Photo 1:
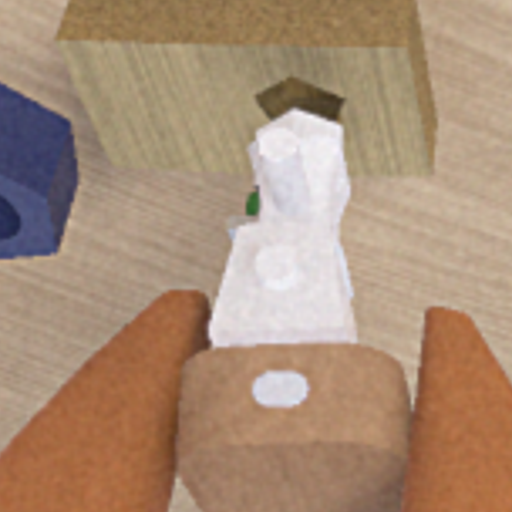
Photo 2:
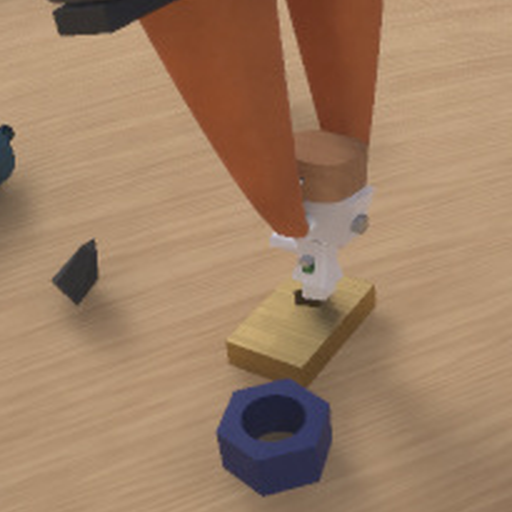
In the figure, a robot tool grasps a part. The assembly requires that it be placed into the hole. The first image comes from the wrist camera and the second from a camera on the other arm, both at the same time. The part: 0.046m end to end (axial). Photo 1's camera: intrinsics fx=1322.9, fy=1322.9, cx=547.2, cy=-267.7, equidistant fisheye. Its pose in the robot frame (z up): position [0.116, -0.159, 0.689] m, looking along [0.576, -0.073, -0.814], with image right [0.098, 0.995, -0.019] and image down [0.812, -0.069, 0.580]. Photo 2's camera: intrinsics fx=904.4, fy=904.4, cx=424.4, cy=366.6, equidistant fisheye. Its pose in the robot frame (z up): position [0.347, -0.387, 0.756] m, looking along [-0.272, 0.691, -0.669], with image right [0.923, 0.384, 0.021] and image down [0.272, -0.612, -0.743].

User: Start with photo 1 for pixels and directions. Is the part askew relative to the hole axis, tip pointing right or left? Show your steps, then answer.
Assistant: Tip at (301, 135)
30 mm back along its center line: (299, 354)
If it were straight, that would be at (262, 354)
The difference has a component of 35.7 px right
At about 9.49 px/mm, that's 35.7 / 9.49 = 3.8 mm
Its back end leans asin(3.8 / 30) = 7° that way, so its tip points left
Answer: left
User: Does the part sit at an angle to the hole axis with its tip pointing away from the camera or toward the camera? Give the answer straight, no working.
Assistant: away
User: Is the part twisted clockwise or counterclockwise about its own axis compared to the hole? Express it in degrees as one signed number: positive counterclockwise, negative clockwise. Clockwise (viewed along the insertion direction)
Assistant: -2
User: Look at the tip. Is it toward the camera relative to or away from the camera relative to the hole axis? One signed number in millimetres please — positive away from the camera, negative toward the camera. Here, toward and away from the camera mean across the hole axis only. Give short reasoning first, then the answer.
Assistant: Photo 1: tip at (301, 135), hole at (300, 107)
Photo 2: tip at (317, 292), hole at (310, 296)
Let g be the gap along the axis, d the offset away from photo 1's camera, and s the offset to the right in photo 1
s ≈ 0.6 mm
In photo 1 it looks 3.3 mm out along the axis: 0.8 g + 0.6 d = 3.3
In photo 2 it looks 1.1 mm out along the axis: 0.79 g - 0.47 d + 0.39 s = 1.1
Solving: g = 2.4 mm, d = 2.3 mm
Answer: +2.3
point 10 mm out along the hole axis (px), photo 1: (288, 174)
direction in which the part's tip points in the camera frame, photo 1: [-0.11, -0.57, 0.81]
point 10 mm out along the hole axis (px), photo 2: (308, 269)
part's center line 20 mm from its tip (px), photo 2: (318, 231)
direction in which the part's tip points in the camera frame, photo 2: [-0.08, 0.81, 0.58]
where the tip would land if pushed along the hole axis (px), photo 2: (317, 298)
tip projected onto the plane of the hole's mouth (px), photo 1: (303, 119)
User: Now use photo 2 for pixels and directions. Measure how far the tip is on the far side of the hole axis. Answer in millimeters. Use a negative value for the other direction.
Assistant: -1.3
